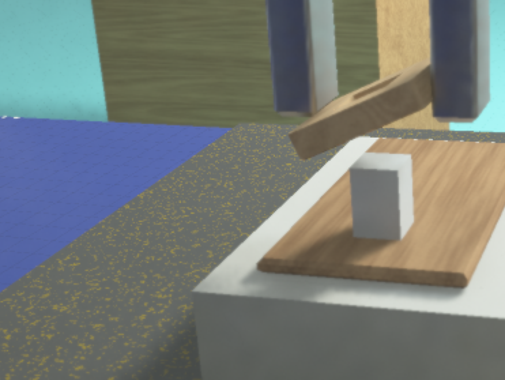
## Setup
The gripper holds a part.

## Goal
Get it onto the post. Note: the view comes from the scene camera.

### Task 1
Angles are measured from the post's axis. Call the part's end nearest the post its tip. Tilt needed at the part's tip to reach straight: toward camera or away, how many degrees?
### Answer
Away, 8.6°

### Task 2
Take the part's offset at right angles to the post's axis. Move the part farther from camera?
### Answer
No

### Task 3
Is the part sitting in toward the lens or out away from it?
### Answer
out

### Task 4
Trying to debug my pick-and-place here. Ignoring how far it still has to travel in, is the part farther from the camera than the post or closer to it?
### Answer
Farther

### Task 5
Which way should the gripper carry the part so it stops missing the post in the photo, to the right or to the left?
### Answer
It should carry it to the left.

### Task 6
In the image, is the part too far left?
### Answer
No

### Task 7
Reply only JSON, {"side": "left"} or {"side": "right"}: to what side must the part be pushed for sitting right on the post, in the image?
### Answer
{"side": "left"}

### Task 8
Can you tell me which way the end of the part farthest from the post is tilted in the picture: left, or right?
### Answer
Left
